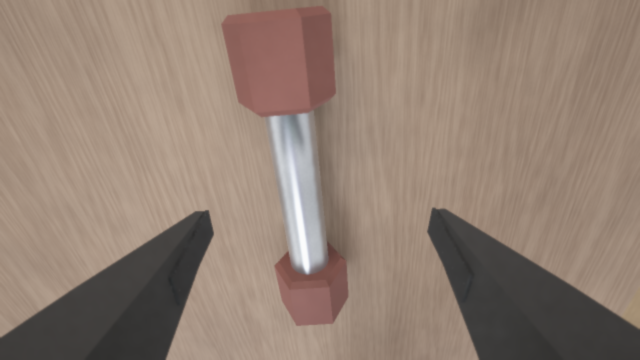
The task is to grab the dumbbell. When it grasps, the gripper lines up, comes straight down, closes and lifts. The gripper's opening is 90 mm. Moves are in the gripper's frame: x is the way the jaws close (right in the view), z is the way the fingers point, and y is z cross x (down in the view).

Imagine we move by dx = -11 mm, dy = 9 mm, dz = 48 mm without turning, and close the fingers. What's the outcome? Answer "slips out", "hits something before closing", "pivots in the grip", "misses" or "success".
success

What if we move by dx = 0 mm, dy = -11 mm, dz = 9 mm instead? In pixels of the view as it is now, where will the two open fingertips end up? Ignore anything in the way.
(213, 189) and (426, 186)

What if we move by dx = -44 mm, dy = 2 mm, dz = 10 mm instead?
(120, 211) and (322, 209)

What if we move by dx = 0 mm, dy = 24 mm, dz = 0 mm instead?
(221, 264) and (420, 262)

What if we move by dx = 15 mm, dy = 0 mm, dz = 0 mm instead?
(247, 221) and (464, 219)
